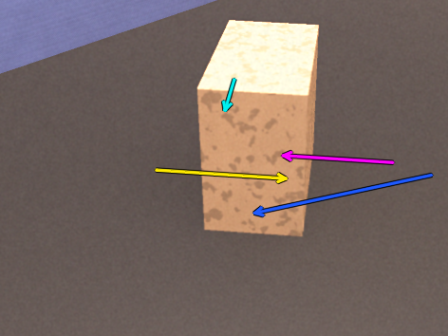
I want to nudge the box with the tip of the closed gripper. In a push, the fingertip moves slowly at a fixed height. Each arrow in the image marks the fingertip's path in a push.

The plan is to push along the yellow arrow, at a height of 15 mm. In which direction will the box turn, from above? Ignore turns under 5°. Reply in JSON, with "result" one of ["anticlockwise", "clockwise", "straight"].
{"result": "anticlockwise"}
